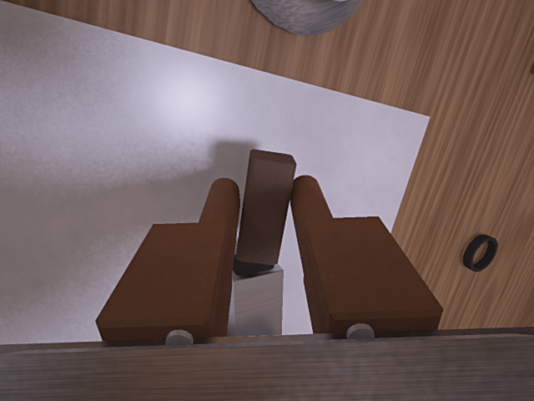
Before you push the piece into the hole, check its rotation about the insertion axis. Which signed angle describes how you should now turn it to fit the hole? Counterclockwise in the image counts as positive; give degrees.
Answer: +22°
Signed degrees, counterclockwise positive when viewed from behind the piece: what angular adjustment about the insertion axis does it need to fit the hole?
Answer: +22
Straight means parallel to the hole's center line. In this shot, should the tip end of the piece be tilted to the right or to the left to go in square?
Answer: It should be tilted to the right.
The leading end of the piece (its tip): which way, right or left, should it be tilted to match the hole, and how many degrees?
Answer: Right, 8°
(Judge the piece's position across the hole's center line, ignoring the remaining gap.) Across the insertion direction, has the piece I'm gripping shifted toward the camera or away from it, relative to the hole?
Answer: It has shifted toward the camera.
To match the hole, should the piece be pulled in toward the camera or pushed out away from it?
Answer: Pushed out
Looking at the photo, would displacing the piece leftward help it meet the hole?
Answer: Yes
